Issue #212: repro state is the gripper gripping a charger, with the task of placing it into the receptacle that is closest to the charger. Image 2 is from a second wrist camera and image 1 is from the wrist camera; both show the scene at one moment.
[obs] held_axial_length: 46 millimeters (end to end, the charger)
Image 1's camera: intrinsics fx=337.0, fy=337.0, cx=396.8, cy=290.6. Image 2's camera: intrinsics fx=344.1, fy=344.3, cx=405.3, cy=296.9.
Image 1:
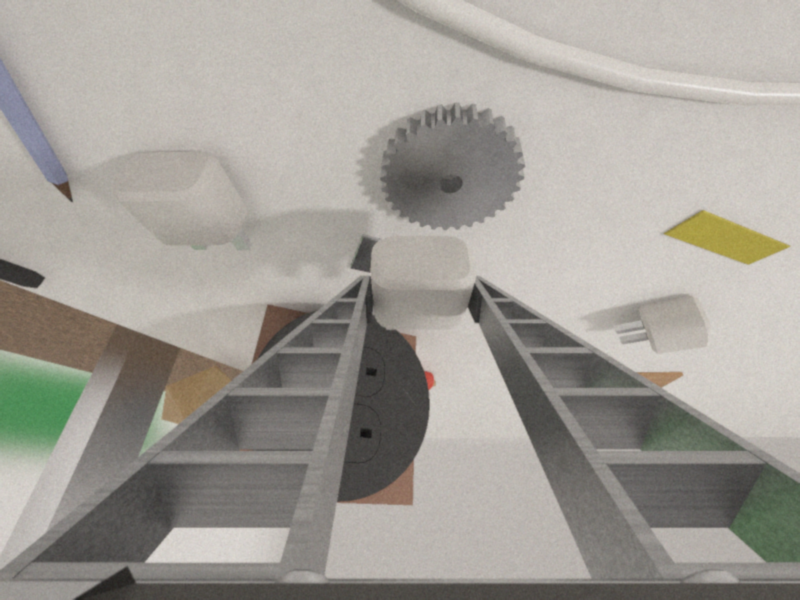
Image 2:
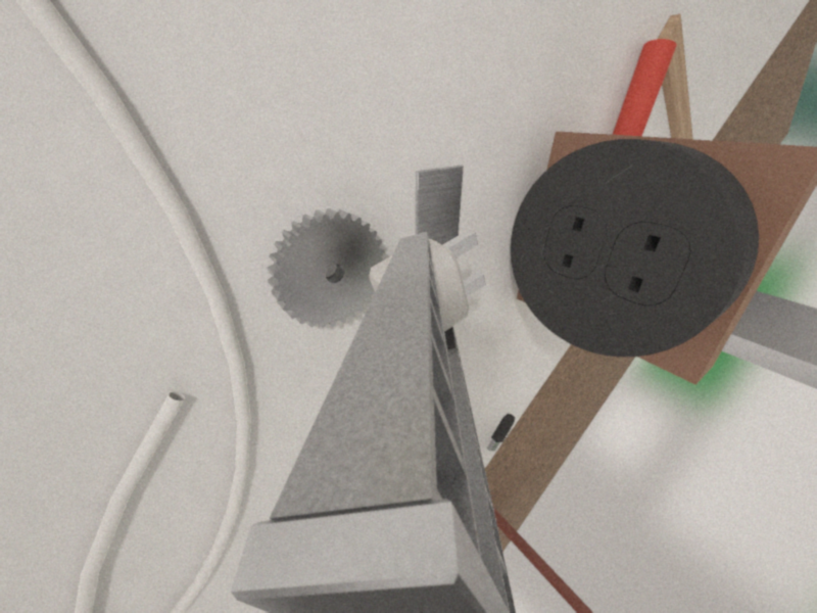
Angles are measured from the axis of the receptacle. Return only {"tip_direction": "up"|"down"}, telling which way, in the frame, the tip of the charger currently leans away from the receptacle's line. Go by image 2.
{"tip_direction": "up"}
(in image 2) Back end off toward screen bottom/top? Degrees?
Toward screen bottom, 17°
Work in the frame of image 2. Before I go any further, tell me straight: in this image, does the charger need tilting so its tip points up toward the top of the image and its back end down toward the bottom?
No
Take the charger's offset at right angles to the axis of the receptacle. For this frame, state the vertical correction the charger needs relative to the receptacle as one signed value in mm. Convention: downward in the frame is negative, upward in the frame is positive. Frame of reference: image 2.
-3.5 mm
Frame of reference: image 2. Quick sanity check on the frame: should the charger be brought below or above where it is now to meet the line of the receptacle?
Below
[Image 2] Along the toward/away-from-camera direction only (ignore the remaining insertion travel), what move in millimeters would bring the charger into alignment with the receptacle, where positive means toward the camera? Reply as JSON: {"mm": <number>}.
{"mm": -2.3}
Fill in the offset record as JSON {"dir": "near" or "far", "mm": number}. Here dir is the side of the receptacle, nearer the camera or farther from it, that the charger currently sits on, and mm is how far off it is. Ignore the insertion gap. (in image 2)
{"dir": "near", "mm": 2.3}
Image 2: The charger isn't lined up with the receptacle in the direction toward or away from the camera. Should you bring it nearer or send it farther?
Farther
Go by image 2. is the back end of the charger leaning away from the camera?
yes
